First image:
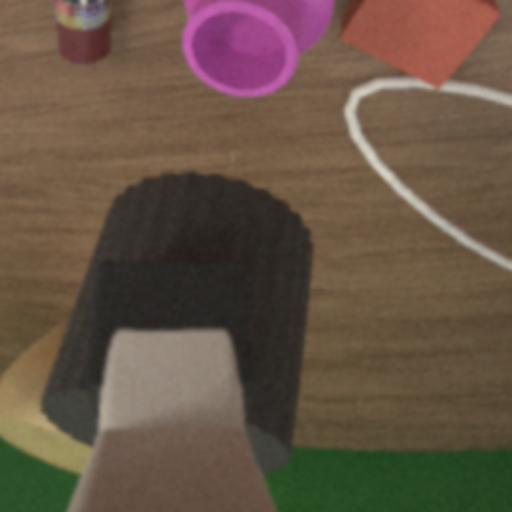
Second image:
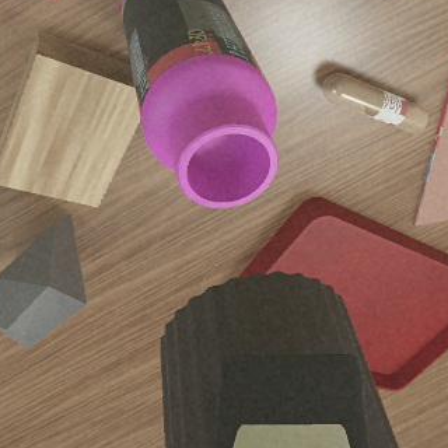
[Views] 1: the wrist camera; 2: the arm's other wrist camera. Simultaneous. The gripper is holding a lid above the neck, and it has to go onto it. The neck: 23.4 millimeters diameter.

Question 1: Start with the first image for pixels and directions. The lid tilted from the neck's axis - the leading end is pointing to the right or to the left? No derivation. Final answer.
Left
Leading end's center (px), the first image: [208, 241]
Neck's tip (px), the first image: [238, 52]
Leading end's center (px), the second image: [256, 336]
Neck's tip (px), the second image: [229, 169]
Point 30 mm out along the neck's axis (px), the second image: [263, 265]
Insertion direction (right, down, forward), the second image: [-0.29, -0.61, 0.74]
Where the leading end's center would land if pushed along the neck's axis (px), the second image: [206, 172]
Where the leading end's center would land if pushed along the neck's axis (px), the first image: [264, 58]

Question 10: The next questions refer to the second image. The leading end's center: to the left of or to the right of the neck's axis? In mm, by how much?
Left, 5 mm

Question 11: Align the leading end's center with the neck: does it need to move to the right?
Yes

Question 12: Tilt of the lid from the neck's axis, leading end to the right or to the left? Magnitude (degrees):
Right, 4 degrees

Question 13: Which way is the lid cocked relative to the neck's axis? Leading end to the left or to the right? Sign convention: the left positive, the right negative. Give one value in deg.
-4
